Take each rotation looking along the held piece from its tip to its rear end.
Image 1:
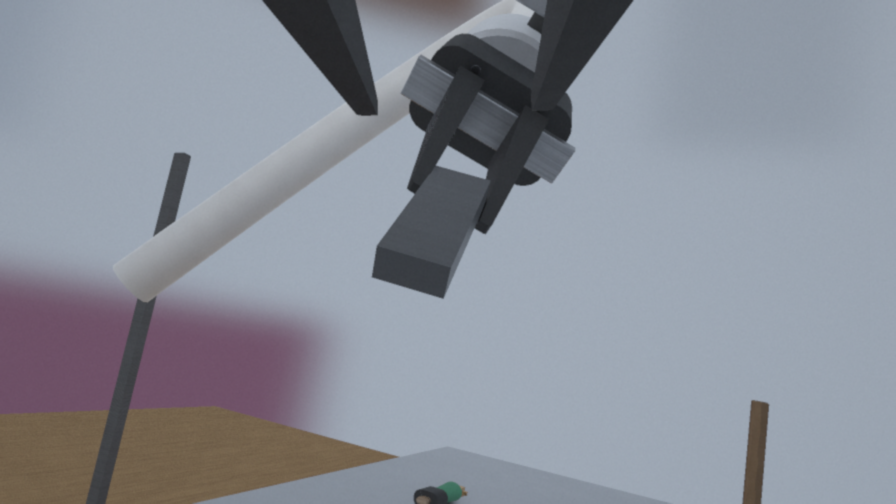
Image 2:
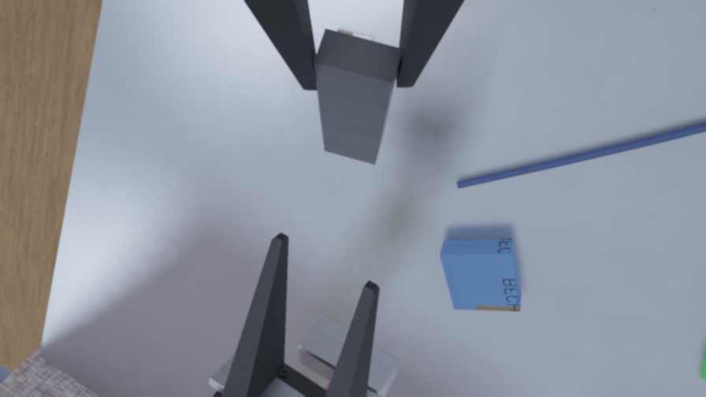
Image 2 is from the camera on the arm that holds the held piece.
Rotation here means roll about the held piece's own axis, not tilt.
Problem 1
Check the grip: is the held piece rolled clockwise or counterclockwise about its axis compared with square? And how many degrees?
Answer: 17 deg counterclockwise

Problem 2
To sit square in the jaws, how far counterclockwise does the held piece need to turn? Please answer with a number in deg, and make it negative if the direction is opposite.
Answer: -17
